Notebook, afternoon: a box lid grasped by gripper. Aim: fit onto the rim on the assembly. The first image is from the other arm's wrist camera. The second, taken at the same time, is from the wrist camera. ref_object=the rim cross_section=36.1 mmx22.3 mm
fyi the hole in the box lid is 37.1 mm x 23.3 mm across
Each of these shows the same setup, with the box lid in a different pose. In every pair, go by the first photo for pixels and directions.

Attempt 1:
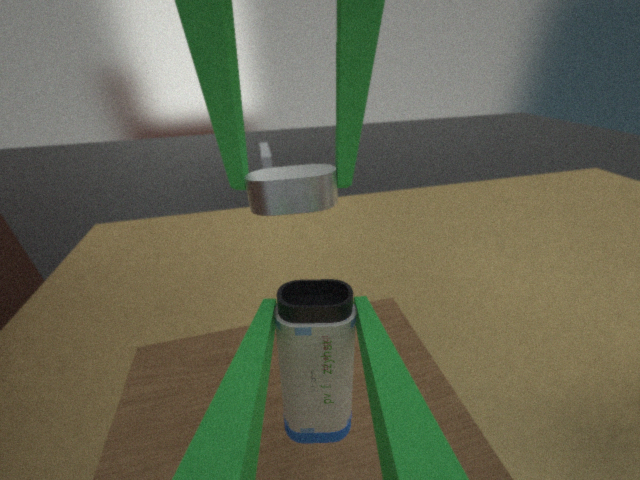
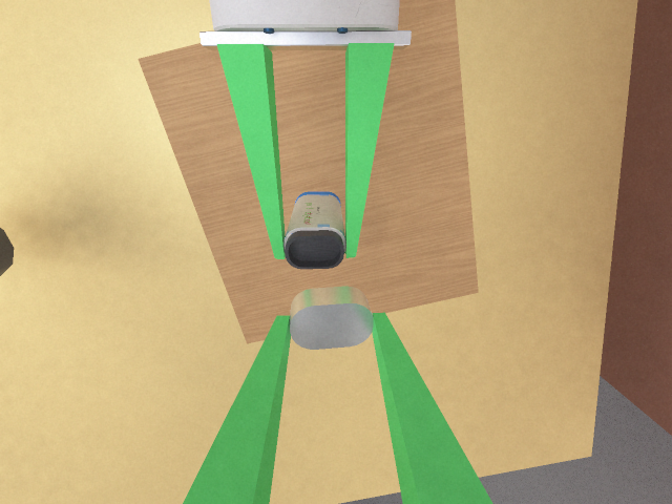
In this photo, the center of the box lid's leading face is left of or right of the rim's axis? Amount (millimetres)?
Left, 8.0 mm
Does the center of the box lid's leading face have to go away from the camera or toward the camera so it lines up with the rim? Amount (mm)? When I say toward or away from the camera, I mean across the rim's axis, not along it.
Toward, 13.1 mm
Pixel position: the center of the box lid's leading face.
[294, 204]
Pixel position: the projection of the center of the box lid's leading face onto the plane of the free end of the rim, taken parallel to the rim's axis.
[298, 277]
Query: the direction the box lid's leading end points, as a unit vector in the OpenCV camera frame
[0.08, 0.90, 0.42]
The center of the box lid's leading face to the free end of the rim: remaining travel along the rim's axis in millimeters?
39.2 mm

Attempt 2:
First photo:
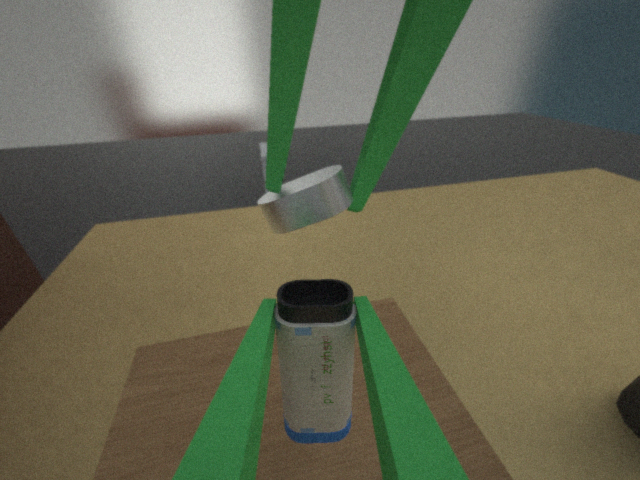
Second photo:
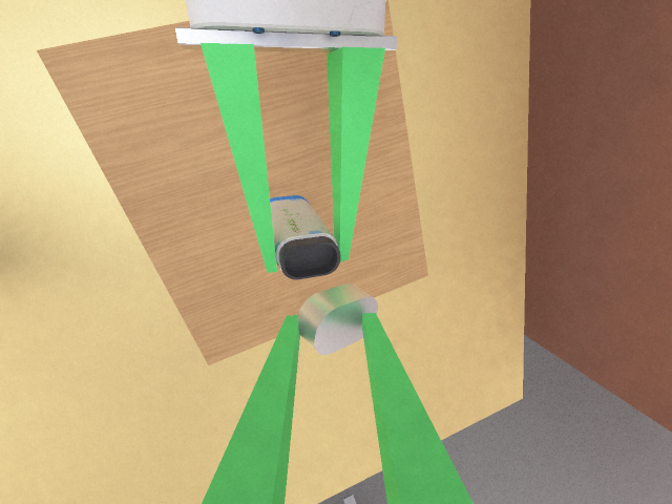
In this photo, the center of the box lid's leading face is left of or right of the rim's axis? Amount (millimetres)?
Left, 0.4 mm
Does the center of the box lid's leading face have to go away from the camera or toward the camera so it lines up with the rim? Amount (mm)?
Toward, 9.9 mm
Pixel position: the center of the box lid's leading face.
[312, 214]
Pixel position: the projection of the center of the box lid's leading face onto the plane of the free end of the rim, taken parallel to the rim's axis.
[313, 280]
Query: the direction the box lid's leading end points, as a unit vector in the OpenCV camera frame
[0.38, 0.84, 0.38]
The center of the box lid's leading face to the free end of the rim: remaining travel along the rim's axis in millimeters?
35.5 mm

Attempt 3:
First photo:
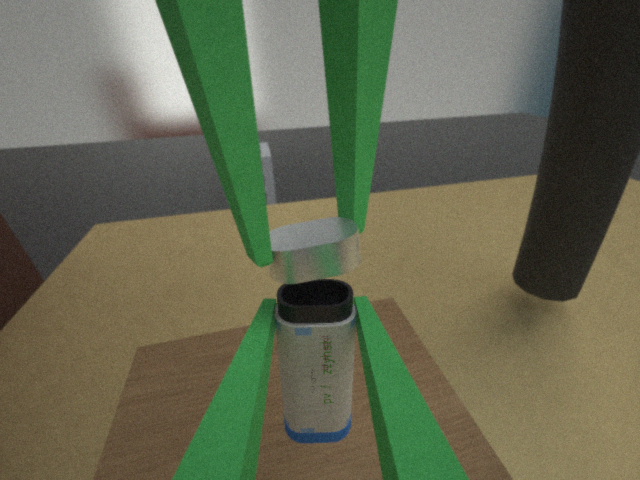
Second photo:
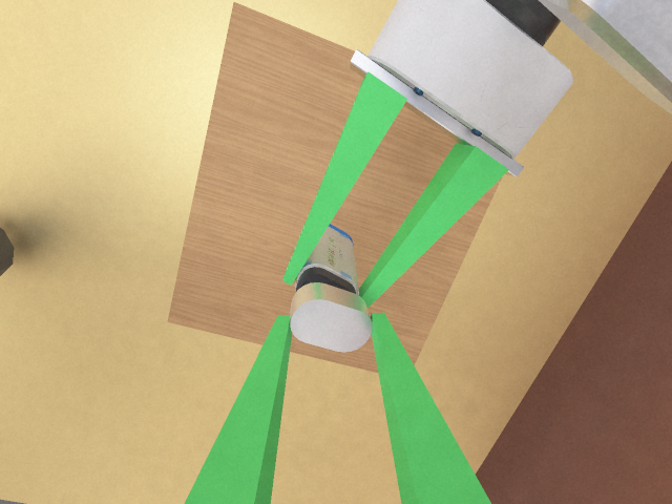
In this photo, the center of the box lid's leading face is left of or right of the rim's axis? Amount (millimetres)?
Right, 0.3 mm
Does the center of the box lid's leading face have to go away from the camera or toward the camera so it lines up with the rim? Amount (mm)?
Away, 4.7 mm
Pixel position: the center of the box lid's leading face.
[315, 263]
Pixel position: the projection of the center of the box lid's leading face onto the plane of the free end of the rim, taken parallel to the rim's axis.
[315, 298]
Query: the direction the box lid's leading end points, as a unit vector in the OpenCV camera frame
[0.14, 0.89, 0.43]
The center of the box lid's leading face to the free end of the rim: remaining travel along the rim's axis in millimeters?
18.1 mm
